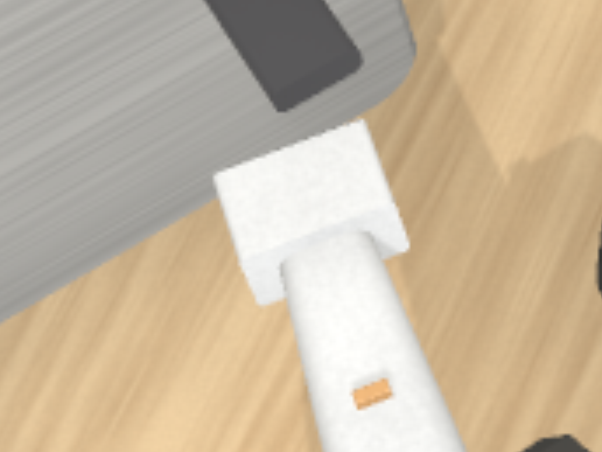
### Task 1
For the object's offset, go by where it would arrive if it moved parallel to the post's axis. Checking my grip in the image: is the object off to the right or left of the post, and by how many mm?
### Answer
Left, 6 mm

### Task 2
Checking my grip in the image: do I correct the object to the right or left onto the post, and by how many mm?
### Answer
Right, 6 mm

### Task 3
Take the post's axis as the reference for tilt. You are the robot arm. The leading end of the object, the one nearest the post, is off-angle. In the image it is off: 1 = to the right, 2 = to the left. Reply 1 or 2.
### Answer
1

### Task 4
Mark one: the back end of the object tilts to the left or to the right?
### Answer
left

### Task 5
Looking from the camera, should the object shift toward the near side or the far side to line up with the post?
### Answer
Near side

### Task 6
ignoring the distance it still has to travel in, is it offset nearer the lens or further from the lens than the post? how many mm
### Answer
further from the lens, 9 mm
